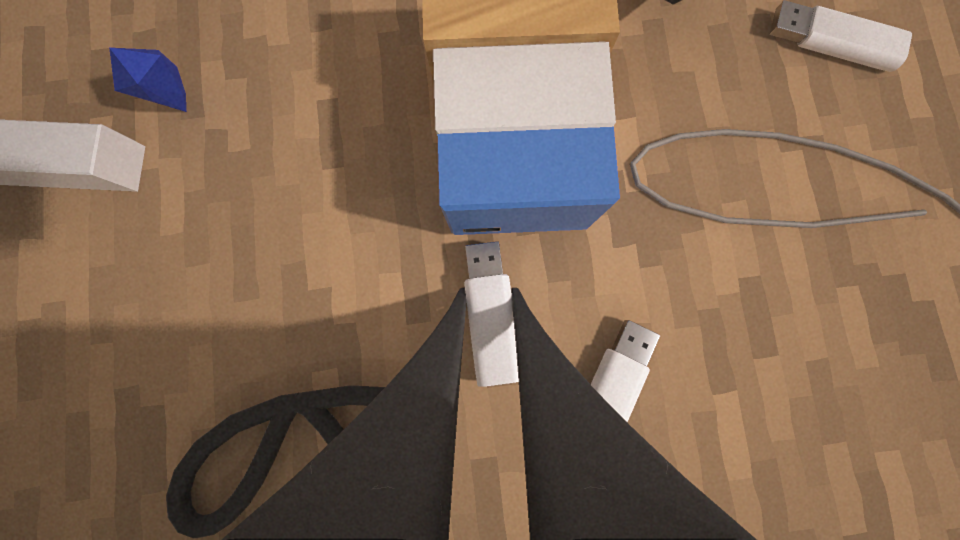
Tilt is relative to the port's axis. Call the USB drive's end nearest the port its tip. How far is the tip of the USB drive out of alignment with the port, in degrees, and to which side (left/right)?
5 degrees, left

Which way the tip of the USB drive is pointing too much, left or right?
It points too much to the left.

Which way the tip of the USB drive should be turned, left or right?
It should be turned to the right.

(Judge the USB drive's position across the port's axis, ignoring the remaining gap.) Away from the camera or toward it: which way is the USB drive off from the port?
away

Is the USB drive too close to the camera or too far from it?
Too far
